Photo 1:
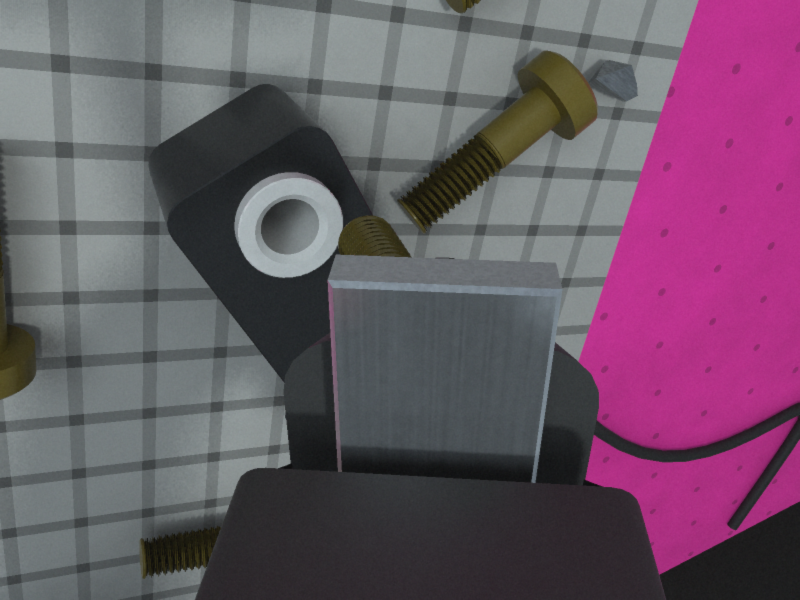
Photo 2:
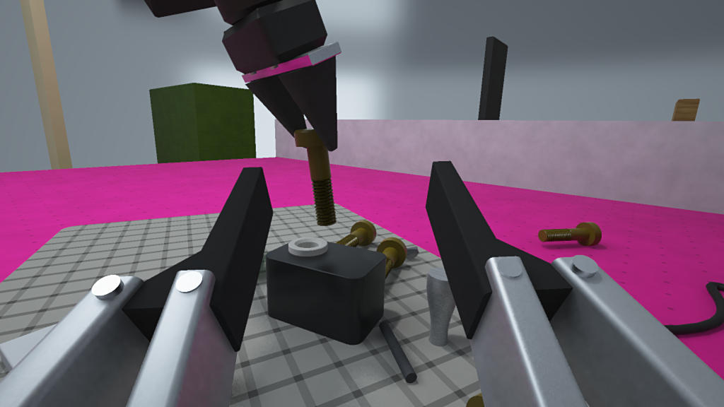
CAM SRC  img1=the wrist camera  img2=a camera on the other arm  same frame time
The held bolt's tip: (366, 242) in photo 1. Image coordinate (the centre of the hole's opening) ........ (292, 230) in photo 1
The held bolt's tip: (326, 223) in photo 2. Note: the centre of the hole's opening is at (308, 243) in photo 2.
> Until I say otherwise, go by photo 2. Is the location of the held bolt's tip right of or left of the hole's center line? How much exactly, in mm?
Right, 14 mm

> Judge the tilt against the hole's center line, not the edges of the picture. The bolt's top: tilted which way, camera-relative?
Toward the camera.

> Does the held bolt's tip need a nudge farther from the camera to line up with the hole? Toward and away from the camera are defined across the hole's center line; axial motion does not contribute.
No

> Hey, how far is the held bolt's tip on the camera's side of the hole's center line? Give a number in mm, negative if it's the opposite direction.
-8

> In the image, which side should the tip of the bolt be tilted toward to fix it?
Left

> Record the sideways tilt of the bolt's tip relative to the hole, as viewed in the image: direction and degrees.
Right, 7°
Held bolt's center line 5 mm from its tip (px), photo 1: (370, 249)
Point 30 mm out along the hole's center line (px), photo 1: (325, 279)
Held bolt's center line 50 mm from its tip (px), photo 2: (318, 159)
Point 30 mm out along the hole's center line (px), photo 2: (307, 204)
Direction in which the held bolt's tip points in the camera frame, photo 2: [0.09, 0.96, 0.27]
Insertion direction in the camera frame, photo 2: [-0.03, 0.97, 0.23]
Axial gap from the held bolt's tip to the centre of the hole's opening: 13 mm
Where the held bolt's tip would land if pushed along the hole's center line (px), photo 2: (326, 239)
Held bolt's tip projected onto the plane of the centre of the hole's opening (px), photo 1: (349, 222)
